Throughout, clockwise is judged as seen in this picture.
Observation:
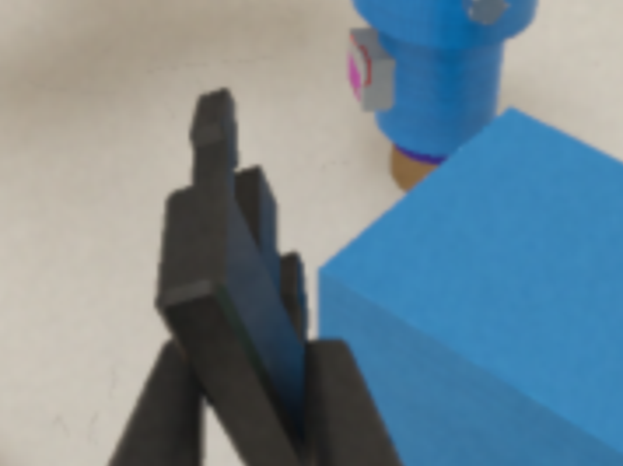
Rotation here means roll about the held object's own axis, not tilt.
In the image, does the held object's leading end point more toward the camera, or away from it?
away

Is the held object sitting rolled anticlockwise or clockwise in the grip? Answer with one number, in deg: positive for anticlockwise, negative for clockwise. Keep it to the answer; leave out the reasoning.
20

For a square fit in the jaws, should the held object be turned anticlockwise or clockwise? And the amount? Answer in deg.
clockwise, 20°
